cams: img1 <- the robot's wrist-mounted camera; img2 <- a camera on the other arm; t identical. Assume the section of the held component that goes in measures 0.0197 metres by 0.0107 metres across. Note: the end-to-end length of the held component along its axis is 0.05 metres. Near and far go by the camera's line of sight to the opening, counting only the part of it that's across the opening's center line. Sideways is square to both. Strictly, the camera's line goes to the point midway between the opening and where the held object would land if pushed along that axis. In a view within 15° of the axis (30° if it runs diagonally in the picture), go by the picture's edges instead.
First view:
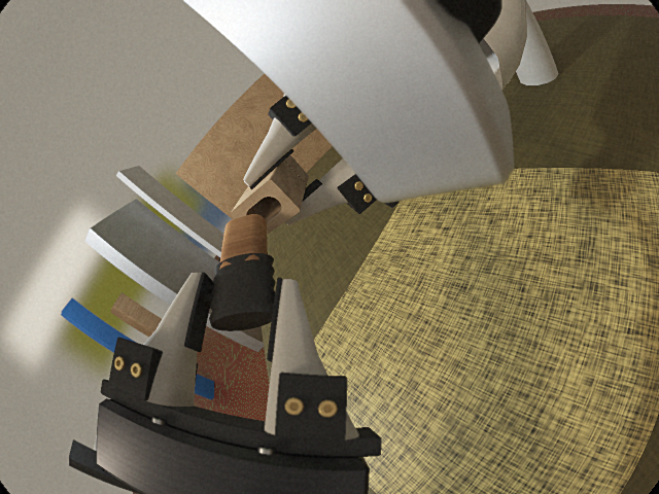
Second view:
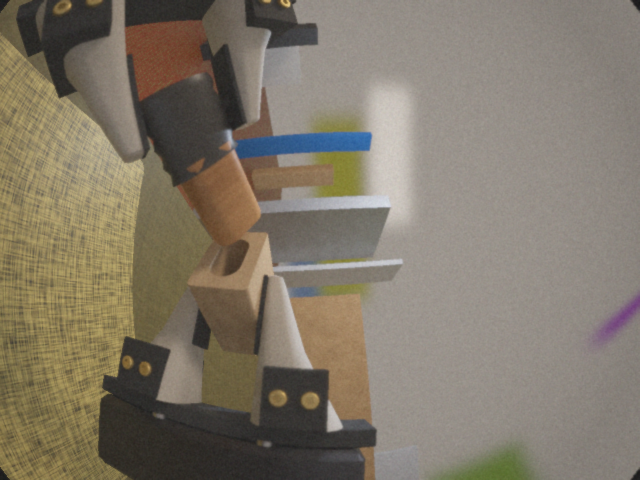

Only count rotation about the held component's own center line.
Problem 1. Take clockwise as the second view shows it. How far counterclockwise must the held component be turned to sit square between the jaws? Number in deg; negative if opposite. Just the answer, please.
-8
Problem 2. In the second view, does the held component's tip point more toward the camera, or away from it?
away
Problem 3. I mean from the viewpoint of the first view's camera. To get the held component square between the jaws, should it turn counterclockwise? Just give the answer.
no
